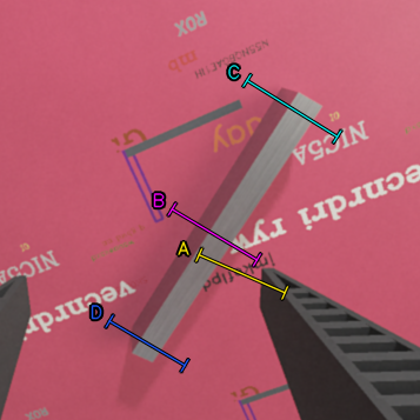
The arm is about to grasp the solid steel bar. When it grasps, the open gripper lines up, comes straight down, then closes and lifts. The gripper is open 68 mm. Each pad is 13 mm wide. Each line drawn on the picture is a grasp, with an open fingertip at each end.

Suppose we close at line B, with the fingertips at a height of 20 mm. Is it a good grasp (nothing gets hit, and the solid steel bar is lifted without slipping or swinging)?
Yes
